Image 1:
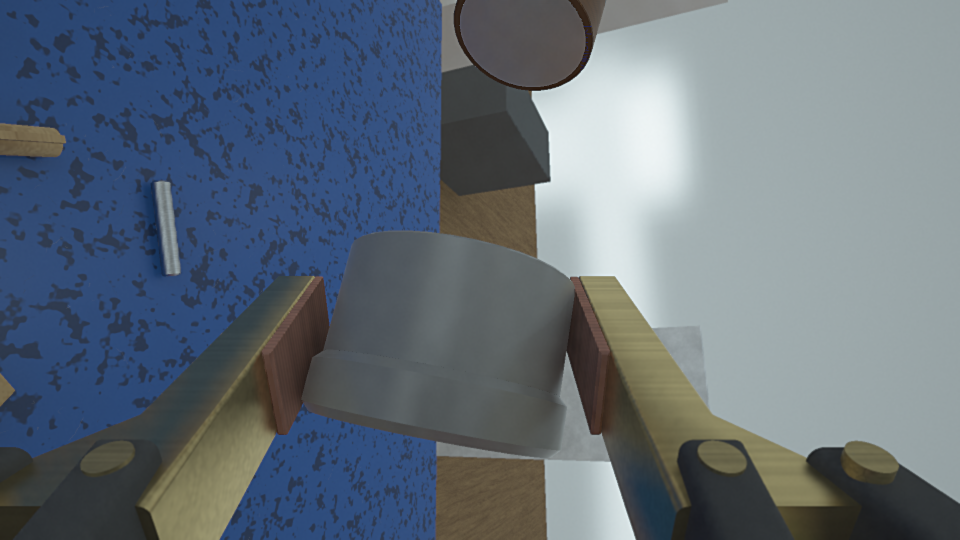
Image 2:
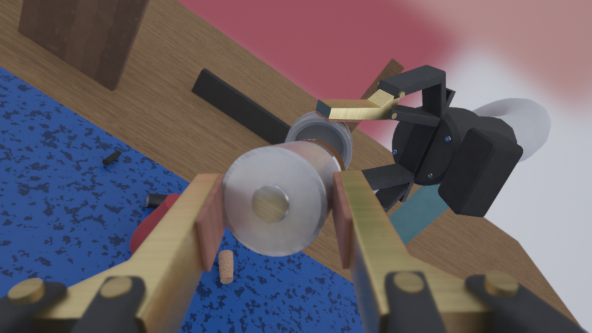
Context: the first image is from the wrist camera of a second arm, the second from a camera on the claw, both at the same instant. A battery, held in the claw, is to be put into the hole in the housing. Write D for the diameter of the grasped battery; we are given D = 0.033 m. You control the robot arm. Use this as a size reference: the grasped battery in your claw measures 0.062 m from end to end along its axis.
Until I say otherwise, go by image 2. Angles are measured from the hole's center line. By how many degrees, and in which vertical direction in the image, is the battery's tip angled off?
8° down
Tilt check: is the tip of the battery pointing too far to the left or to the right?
right
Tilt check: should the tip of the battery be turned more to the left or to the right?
left
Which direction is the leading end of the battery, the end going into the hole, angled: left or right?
right
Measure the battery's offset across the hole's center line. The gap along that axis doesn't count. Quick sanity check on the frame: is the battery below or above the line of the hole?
Above
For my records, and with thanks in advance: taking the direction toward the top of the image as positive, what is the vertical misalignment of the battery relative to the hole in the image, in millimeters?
+2.2 mm
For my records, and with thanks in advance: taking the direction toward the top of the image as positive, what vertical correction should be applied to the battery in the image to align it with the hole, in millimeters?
-2.2 mm
